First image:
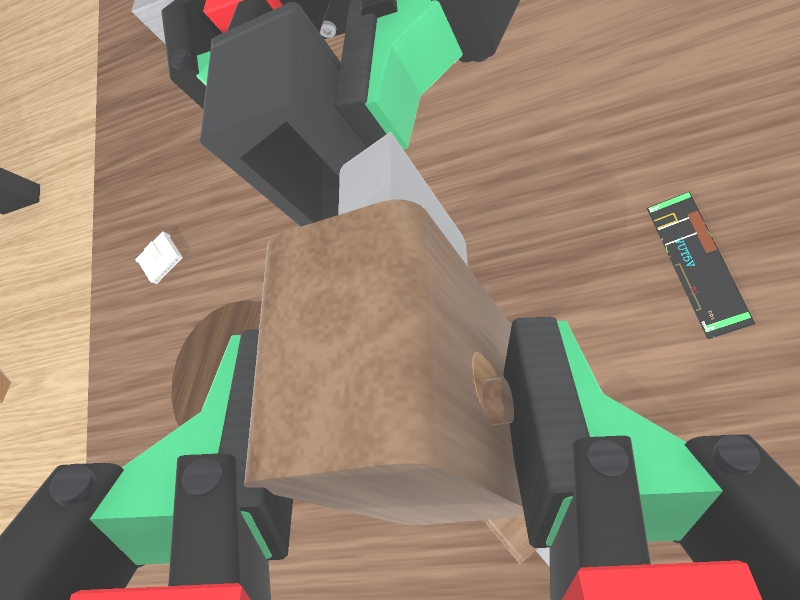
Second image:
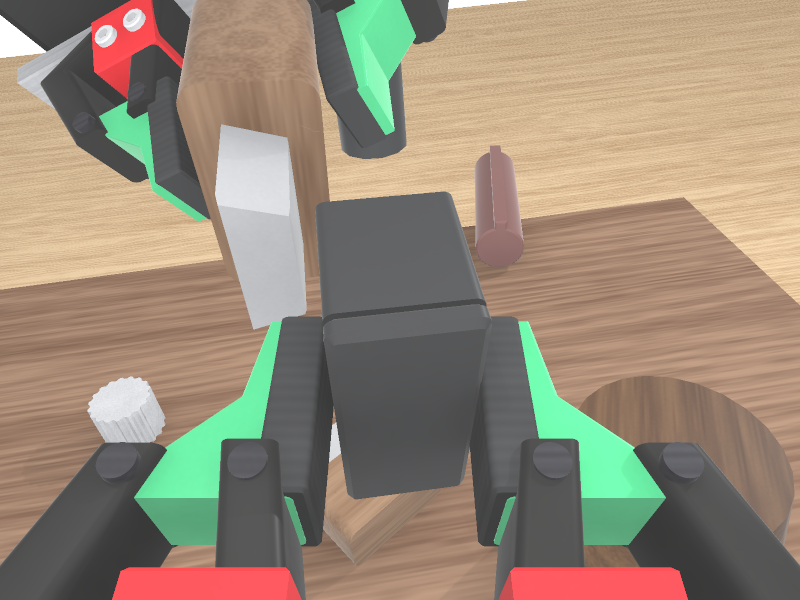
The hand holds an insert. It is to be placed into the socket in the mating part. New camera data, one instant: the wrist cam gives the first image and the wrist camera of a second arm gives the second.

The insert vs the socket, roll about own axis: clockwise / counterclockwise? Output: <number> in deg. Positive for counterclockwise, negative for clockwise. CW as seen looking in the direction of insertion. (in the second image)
1

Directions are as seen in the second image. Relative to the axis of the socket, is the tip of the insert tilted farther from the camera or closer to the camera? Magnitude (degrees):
Farther, 3°

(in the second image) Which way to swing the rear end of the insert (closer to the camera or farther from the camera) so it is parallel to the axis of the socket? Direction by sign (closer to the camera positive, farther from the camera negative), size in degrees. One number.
-3
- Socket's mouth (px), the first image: (312, 188)
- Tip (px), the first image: (404, 198)
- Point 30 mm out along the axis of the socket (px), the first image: (309, 329)
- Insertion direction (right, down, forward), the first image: [-0.05, -0.91, 0.41]
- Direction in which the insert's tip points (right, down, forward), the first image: [-0.02, -0.89, 0.46]
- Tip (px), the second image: (267, 272)
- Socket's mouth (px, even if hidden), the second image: (386, 300)
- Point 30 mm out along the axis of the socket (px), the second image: (368, 191)
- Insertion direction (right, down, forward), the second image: [0.14, 0.73, -0.66]
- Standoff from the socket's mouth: 9.0 mm
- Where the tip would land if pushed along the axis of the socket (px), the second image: (267, 310)
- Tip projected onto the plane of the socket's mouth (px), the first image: (402, 157)

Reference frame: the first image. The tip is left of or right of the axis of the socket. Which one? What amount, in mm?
Right, 17.3 mm

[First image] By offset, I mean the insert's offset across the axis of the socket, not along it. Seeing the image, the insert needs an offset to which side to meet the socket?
The left

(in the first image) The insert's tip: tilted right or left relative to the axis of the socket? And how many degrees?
Right, 2°

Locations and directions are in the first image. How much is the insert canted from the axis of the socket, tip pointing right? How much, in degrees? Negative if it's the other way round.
2
